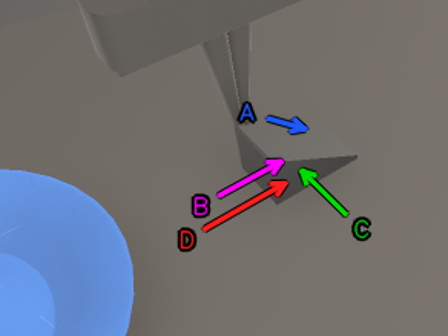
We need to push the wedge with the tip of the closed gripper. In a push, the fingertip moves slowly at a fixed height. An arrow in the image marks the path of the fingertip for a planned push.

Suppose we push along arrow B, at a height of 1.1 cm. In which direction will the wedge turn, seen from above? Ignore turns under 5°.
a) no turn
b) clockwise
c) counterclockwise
a
